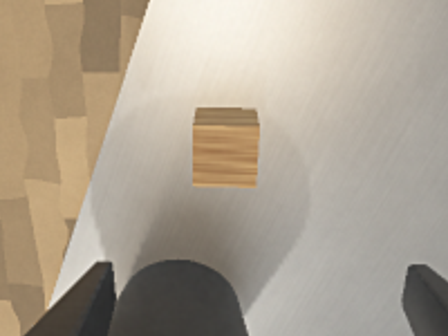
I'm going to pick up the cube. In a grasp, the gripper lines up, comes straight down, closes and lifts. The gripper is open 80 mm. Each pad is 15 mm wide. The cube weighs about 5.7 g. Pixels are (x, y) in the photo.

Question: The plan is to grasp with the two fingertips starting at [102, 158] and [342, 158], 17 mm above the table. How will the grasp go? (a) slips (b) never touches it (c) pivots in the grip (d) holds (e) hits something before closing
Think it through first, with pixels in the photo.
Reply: Way in: clear.
The fingers overlap it by 5 mm from their tips.
Width at the pads: 20 mm
Once gripped, the pads press on it head-on.
Weight: about 5.7 g
Center of mass: [225, 146], 2 mm horizontally from the middle of where it's gripped
The pads can hold that.
Answer: d
